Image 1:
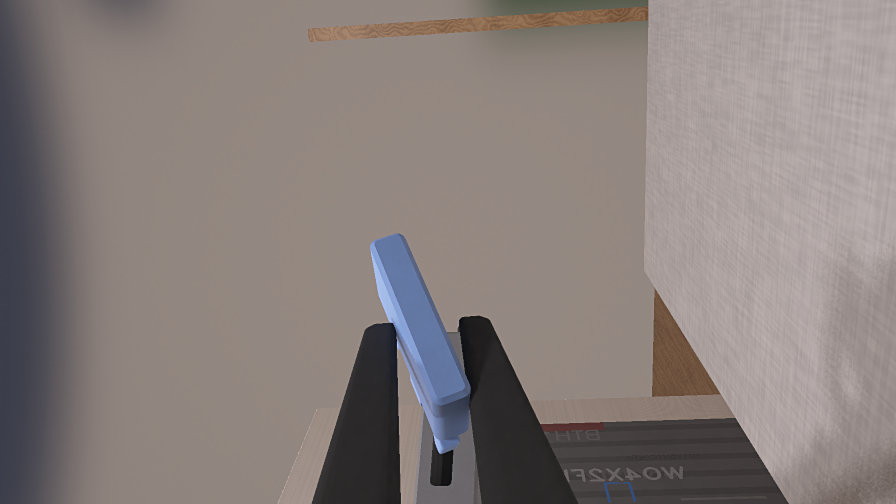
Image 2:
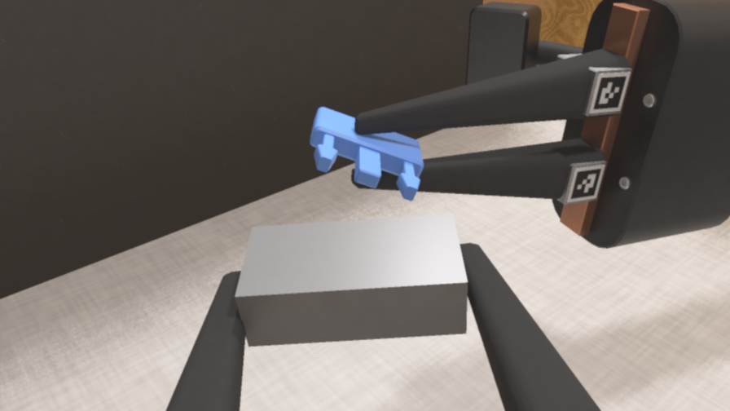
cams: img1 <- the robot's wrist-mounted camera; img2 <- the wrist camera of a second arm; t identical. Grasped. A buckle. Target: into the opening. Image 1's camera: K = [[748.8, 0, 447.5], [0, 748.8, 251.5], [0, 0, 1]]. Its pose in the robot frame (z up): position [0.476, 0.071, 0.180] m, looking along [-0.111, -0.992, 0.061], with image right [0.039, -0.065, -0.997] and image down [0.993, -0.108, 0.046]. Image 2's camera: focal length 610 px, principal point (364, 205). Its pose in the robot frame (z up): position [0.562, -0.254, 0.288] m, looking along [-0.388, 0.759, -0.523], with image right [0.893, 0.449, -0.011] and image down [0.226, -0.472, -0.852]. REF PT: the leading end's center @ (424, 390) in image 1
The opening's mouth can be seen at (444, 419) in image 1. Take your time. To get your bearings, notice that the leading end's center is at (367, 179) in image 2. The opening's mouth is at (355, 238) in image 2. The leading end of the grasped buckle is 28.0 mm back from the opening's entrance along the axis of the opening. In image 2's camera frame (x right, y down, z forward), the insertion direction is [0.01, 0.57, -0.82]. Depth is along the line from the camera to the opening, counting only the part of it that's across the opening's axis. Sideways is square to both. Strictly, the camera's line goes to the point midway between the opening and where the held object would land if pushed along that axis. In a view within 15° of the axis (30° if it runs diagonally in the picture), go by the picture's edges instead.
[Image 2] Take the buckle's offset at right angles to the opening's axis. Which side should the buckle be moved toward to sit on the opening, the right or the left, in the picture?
left

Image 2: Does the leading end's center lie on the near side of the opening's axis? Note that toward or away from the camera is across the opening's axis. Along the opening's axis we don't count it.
yes

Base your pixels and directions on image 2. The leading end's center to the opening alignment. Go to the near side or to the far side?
far side

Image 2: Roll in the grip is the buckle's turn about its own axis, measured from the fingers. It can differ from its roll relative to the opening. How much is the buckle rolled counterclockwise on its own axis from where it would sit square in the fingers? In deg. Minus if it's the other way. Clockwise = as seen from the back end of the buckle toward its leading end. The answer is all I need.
+17

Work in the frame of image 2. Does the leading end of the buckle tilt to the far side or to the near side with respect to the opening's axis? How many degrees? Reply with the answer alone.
7 degrees to the near side

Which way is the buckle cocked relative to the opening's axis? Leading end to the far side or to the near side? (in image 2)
near side

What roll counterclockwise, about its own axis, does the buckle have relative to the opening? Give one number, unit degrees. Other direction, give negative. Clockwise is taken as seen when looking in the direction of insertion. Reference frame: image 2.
+25
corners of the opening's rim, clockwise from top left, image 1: (439, 358), (459, 358), (451, 486), (429, 485)
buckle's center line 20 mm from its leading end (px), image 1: (421, 354)
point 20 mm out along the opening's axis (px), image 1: (434, 390)
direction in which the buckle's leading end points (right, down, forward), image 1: [0.01, 0.55, 0.84]
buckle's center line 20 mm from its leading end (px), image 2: (367, 153)
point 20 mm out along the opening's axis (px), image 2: (356, 196)
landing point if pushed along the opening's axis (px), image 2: (368, 235)
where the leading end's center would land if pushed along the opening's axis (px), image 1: (441, 431)
